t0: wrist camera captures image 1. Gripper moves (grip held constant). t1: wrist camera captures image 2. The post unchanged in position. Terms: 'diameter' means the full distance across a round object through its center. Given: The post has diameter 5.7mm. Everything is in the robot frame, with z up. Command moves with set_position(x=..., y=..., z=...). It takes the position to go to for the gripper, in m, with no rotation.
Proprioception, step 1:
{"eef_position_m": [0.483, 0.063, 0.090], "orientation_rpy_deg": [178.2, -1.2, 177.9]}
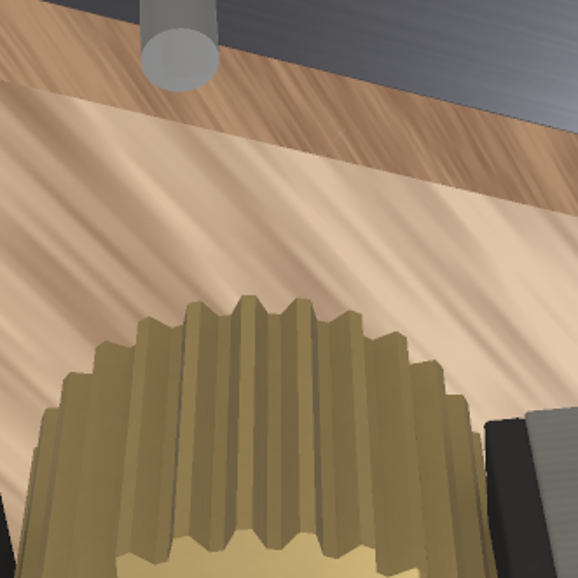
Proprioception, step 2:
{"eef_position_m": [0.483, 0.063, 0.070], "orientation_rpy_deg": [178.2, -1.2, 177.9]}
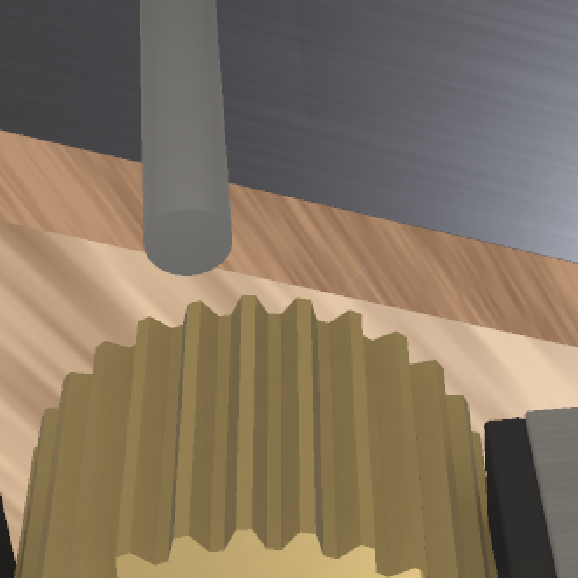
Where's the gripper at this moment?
[0.483, 0.063, 0.070]
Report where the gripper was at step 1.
[0.483, 0.063, 0.090]
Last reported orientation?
[178.2, -1.2, 177.9]
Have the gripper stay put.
set_position(x=0.483, y=0.063, z=0.070)
